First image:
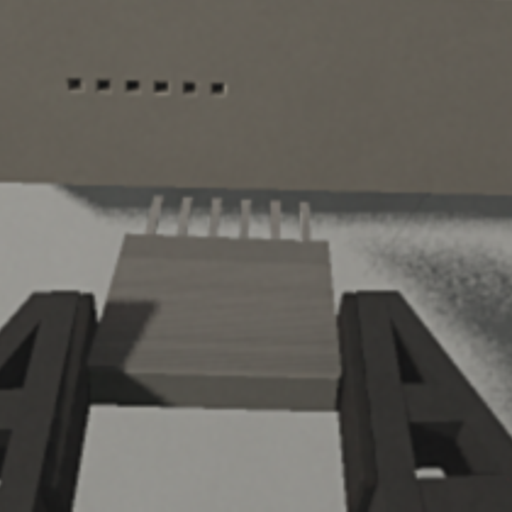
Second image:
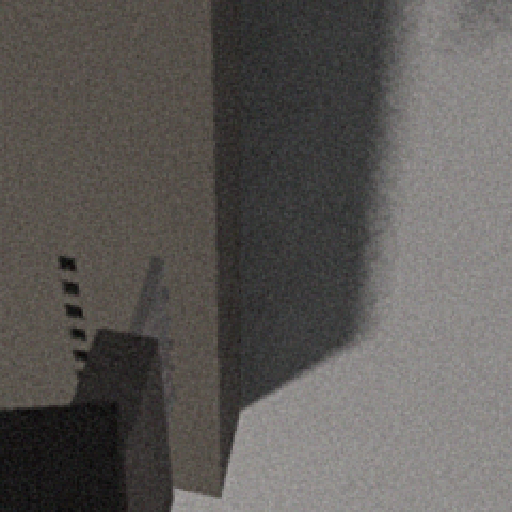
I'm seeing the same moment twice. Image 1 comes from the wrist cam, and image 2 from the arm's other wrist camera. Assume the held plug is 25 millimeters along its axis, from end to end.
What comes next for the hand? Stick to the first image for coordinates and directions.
Shift the held plug 12.3 mm left and 10.1 mm toward the camera. Then push it straight in.
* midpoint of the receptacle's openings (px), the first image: (147, 87)
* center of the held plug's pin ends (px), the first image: (231, 203)
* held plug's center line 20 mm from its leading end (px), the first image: (218, 345)
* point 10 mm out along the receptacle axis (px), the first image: (134, 133)
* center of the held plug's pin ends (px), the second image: (165, 329)
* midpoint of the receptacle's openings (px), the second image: (76, 323)
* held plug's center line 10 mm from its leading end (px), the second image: (133, 439)
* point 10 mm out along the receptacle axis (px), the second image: (39, 412)
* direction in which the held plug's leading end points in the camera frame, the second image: [0.24, -0.59, 0.77]
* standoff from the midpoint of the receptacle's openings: 6.6 mm
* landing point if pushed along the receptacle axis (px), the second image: (185, 268)
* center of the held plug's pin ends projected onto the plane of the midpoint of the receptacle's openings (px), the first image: (233, 169)
